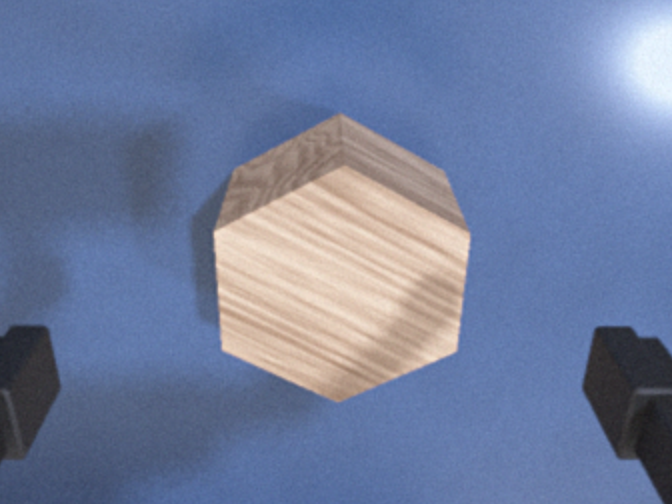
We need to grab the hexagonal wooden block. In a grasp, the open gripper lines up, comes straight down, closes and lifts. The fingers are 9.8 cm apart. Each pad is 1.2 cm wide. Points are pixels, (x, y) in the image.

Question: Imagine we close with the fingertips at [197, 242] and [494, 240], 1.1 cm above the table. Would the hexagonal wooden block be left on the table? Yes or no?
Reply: No
